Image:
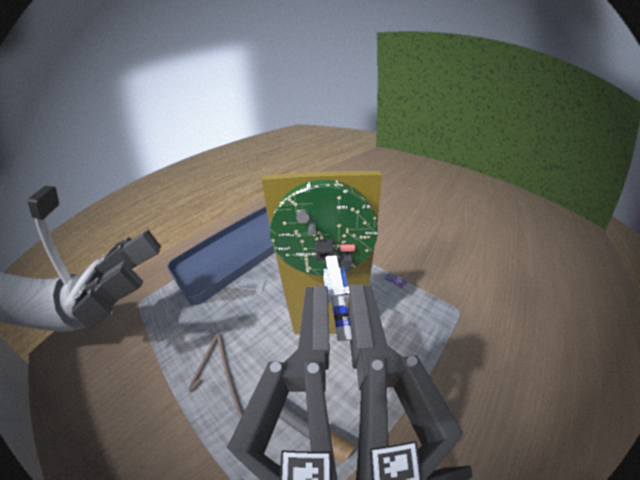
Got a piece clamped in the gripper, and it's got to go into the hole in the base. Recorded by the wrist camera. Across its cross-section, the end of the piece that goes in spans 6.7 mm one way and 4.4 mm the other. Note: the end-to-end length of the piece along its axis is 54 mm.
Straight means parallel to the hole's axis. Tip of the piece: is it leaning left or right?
Left.
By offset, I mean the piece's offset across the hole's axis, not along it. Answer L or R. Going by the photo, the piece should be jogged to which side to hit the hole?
L
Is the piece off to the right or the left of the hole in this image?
The right
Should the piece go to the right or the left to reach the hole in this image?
The left
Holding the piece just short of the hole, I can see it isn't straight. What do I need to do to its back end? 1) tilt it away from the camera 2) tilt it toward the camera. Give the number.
2
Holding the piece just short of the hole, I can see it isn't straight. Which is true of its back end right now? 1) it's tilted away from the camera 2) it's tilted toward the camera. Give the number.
1
